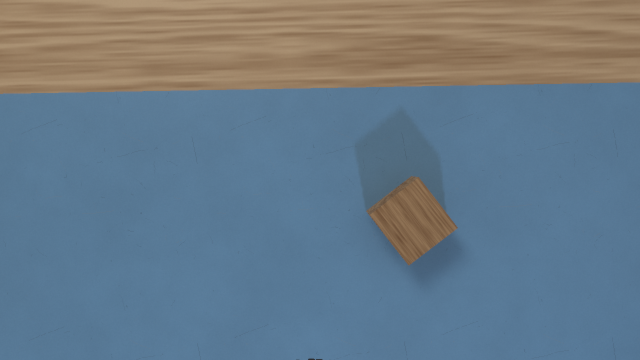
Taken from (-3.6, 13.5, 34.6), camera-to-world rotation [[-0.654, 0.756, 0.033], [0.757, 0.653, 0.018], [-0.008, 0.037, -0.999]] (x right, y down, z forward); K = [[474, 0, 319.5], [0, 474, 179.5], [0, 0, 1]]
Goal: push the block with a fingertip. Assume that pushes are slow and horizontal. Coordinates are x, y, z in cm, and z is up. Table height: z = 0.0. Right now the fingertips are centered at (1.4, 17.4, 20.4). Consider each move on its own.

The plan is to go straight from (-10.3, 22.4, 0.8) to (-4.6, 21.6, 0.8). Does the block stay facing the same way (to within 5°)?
No.

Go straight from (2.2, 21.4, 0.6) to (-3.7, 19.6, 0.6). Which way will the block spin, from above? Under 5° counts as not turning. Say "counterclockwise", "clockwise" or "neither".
clockwise

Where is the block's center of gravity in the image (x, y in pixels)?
(410, 219)
